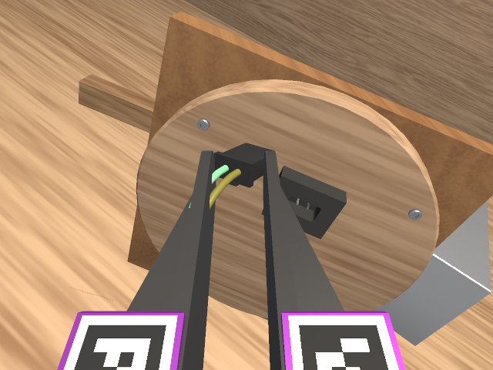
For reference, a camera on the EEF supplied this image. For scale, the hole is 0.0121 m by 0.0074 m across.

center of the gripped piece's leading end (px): (259, 156)
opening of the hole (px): (301, 209)
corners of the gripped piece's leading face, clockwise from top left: (245, 142), (276, 150), (273, 170), (243, 161)
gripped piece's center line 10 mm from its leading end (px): (243, 164)
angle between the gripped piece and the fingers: 38°
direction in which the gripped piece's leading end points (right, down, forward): [0.50, -0.32, 0.80]
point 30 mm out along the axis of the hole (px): (291, 273)
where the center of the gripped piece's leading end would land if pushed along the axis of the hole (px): (260, 151)
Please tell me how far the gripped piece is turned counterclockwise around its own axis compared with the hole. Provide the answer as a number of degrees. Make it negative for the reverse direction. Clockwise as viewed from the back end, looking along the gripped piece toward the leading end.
18
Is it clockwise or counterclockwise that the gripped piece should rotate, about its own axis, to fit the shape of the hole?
clockwise
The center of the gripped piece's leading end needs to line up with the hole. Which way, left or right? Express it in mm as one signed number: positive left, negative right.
-19
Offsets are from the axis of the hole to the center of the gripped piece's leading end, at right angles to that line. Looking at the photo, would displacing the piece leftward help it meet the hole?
No
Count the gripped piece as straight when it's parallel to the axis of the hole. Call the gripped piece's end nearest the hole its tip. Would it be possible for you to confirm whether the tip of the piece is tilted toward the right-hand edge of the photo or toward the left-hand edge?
It is tilted toward the right-hand edge.
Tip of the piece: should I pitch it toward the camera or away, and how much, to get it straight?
Toward, 10°
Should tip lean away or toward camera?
toward
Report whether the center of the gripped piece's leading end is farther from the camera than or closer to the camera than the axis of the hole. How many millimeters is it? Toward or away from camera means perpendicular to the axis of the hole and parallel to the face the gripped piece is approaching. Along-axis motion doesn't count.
19 mm closer
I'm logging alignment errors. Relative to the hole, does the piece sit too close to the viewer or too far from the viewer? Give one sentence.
It sits too close to the viewer.
